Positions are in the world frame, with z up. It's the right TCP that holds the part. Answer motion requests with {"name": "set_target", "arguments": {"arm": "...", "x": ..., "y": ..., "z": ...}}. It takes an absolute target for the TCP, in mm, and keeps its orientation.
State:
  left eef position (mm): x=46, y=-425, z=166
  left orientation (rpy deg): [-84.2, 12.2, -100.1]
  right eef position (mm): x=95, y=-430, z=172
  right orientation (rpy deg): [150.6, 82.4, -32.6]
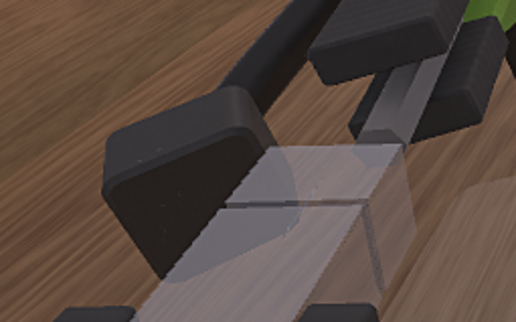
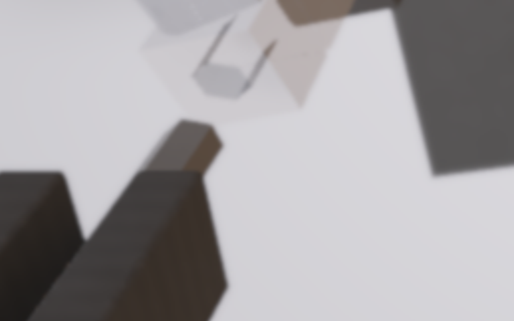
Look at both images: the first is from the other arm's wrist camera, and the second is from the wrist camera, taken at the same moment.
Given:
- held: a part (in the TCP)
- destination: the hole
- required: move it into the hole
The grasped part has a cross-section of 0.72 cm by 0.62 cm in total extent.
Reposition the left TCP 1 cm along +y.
{"name": "set_target", "arguments": {"arm": "left", "x": 46, "y": -415, "z": 166}}
